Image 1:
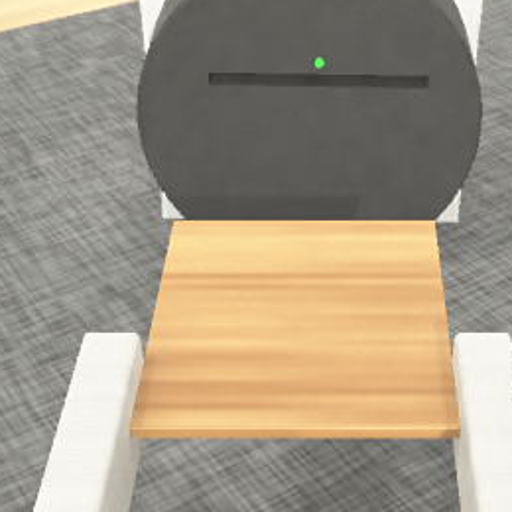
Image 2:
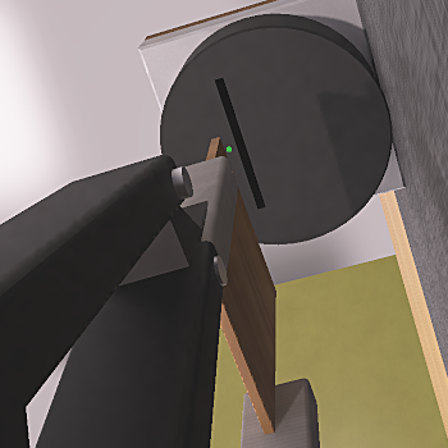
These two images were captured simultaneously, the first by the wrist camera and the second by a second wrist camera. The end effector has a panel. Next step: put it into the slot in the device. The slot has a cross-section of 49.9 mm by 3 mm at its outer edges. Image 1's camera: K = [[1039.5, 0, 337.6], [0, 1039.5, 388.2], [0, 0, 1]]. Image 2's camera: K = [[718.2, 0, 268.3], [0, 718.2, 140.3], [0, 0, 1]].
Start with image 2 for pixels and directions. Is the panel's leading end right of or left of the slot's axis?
Right
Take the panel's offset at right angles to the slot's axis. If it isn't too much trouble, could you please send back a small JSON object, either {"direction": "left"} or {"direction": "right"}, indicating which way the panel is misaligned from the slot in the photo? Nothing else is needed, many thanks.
{"direction": "right"}
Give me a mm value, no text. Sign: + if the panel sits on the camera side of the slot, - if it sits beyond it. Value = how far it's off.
-0.8
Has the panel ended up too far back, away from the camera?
Yes
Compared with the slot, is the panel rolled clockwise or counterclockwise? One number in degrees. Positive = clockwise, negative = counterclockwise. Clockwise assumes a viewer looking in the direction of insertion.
-1
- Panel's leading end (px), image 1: [304, 225]
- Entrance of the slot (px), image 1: [319, 80]
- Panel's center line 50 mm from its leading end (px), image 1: [296, 403]
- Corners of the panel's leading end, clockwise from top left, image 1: [174, 220], [434, 220], [433, 230], [175, 230]
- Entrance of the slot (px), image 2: [240, 145]
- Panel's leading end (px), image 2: [245, 217]
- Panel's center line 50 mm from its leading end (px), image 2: [234, 322]
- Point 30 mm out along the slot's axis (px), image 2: [235, 178]
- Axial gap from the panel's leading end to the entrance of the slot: 5.47 cm
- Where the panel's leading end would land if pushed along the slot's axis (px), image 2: [252, 149]
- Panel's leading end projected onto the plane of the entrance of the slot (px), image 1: [308, 95]
